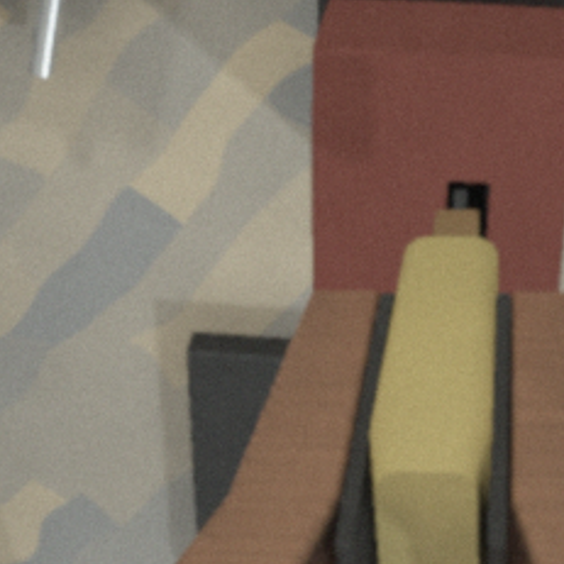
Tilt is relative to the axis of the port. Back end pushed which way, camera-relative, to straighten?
Away from the camera.
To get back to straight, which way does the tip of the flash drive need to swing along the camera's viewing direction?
Toward the camera
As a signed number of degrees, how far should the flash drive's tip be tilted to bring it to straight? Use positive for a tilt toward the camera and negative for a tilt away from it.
+2°
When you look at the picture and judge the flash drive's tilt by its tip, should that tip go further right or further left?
The tip should go further left.
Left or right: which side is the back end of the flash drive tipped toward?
Left
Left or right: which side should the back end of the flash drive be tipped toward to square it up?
Right
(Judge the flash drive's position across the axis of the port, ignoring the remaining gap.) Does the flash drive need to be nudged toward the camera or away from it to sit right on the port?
Away from it
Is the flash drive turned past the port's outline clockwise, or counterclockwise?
counterclockwise
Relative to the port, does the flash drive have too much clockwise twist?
No.
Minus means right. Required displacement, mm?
-0.9 mm
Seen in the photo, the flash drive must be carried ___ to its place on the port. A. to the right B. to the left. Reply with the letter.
A
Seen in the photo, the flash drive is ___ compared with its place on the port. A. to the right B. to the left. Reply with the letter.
B
